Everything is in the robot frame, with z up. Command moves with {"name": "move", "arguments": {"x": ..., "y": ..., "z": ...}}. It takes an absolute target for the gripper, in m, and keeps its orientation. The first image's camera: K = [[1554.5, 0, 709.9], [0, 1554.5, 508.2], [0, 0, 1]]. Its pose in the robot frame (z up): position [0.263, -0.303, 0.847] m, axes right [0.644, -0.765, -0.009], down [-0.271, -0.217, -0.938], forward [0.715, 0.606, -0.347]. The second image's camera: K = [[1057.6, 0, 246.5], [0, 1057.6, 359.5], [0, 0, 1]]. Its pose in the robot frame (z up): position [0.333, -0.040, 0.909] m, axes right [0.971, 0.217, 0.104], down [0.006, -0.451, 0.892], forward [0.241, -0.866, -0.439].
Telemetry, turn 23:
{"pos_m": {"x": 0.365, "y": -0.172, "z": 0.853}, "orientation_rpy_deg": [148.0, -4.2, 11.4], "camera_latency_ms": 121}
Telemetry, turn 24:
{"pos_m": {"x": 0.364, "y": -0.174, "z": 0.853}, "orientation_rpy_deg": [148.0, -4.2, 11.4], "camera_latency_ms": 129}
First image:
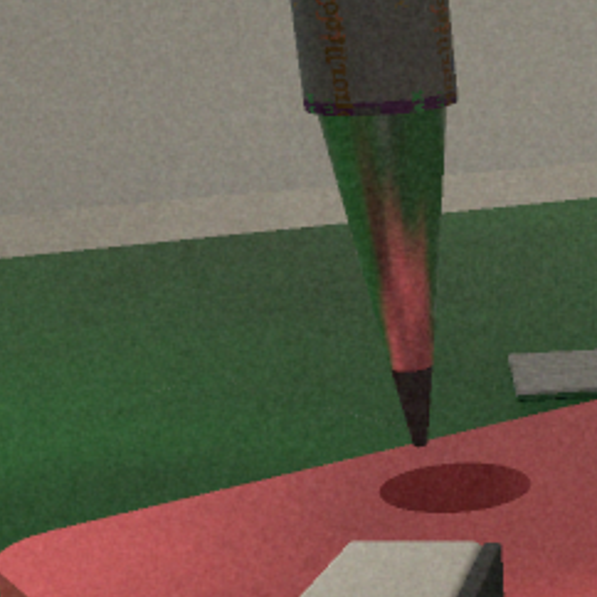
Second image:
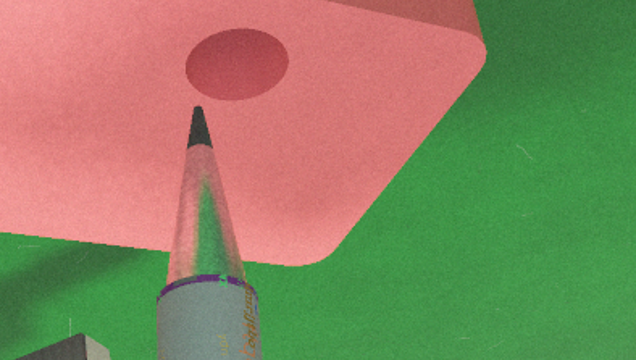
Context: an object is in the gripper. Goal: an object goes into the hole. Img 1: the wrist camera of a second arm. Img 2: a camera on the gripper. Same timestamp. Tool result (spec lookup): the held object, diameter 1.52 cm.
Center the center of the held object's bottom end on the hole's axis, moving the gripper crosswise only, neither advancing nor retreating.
{"name": "move", "arguments": {"x": 0.371, "y": -0.171, "z": 0.853}}
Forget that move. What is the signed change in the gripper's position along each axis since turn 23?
{"x": -0.001, "y": -0.002, "z": 0.000}
